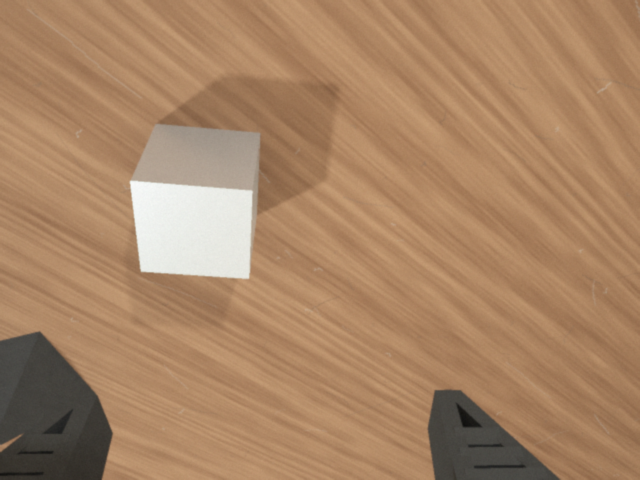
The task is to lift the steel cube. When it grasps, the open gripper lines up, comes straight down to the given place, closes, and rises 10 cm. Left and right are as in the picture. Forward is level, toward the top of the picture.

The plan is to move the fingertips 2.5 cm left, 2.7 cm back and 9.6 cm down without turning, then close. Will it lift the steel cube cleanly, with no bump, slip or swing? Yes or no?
Yes
